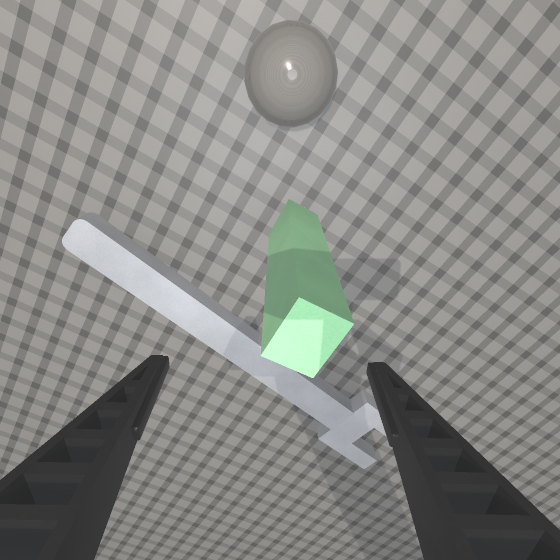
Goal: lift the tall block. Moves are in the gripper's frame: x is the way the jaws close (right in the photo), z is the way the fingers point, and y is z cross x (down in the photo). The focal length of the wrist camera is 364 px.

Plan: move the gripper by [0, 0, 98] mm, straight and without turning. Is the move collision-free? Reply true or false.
false

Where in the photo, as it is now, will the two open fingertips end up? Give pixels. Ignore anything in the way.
[217, 246] and [328, 250]
